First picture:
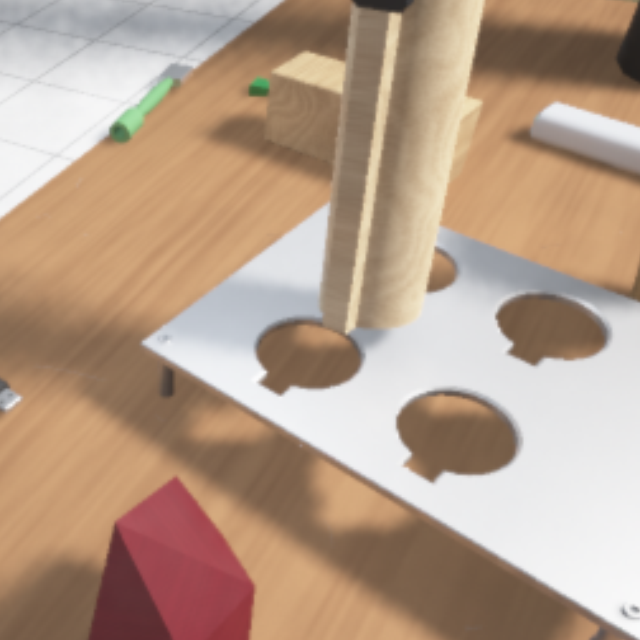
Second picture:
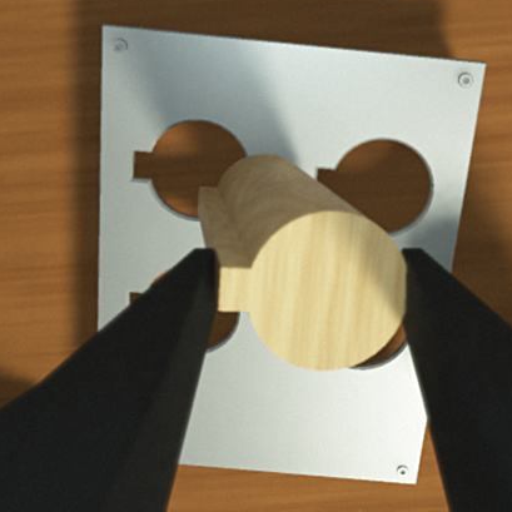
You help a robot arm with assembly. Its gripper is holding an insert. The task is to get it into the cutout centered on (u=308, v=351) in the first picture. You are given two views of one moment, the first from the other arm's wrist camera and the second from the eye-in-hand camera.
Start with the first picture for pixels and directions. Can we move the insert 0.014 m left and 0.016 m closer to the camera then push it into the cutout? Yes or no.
No. Tilt the insert's rear end 3.6° right and 12.3° closer to the camera, pivoting on its tip. Then make that move, and slide it straight in.
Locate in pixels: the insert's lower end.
(369, 306)
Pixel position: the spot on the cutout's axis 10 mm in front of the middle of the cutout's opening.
(313, 325)
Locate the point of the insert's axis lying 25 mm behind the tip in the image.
(381, 224)
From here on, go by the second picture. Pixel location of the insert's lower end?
(263, 202)
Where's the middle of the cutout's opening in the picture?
(198, 171)
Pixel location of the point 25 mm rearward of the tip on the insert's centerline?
(275, 218)
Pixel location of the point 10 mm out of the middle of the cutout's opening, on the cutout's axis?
(193, 180)
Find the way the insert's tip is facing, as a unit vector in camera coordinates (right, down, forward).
[-0.18, -0.18, 0.97]
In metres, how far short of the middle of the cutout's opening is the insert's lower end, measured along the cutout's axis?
0.007 m
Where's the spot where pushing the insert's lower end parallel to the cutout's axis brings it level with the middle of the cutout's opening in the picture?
(265, 195)
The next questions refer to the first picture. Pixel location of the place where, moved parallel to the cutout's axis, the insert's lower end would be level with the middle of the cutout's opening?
(364, 324)
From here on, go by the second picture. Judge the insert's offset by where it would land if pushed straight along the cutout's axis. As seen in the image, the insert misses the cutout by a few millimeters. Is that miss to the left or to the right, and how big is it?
To the right, 22 mm
